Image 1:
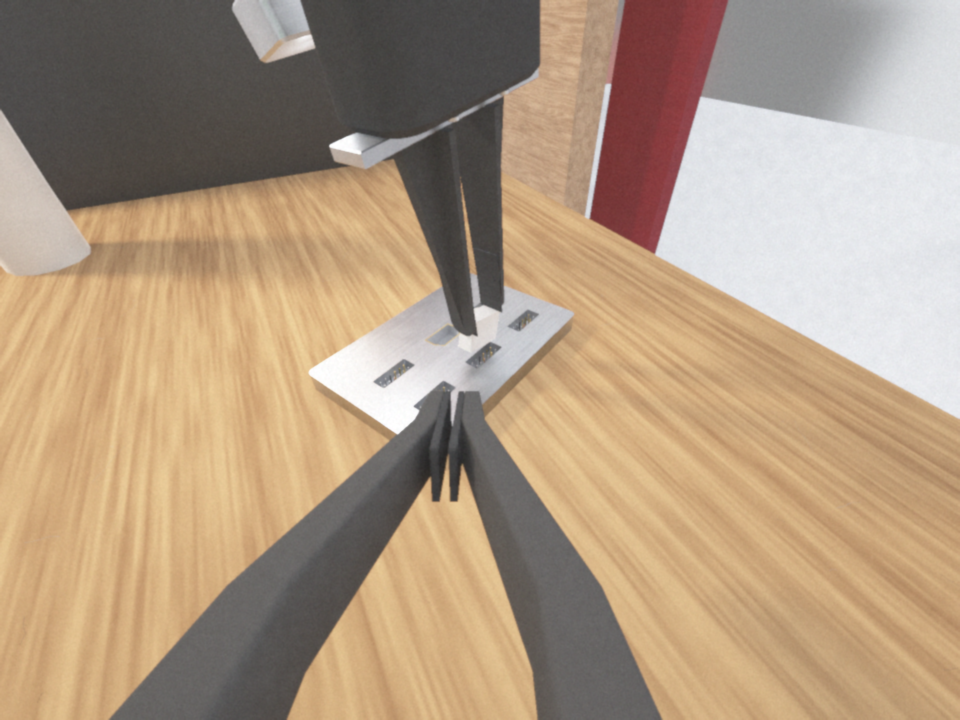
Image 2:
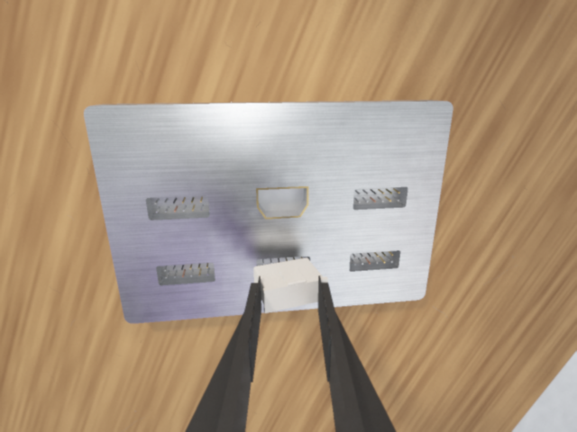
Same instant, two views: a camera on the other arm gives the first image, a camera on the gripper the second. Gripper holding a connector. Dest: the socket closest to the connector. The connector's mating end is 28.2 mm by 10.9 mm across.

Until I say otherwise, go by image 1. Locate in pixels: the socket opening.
(483, 354)

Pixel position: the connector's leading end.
(477, 342)

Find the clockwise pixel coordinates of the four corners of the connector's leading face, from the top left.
(457, 346), (483, 332), (496, 338), (470, 353)

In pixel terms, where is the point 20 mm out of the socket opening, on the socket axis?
(483, 331)

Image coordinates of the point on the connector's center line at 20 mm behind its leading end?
(481, 315)

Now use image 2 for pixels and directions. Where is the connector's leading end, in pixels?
(281, 271)

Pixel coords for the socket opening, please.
(283, 267)

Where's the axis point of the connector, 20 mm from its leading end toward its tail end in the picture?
(295, 293)

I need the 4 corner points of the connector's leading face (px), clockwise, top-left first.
(253, 266), (308, 257), (307, 276), (254, 286)

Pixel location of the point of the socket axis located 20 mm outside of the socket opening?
(288, 287)

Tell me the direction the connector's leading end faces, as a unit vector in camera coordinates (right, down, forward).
[-0.33, -0.34, 0.88]

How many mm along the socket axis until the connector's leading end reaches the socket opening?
10 mm

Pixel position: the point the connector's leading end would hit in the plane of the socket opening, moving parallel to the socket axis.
(279, 261)

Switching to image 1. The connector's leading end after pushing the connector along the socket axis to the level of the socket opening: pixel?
(477, 354)

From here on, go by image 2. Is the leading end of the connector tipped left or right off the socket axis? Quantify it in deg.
left, 11.2°

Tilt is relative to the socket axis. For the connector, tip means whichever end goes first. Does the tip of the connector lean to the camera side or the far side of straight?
It leans to the camera side, by 3.0°.

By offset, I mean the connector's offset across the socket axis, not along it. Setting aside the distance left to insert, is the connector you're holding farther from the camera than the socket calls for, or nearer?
Nearer

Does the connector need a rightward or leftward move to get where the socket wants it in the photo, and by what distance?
Rightward, 2 mm

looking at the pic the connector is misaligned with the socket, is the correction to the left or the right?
to the right

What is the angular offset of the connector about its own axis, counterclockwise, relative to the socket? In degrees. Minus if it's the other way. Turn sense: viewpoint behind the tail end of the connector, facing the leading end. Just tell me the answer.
0.0

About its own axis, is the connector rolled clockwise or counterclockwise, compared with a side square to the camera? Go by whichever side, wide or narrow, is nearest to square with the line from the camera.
clockwise

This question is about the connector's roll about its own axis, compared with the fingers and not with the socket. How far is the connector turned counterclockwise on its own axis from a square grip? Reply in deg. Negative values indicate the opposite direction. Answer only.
-0.2
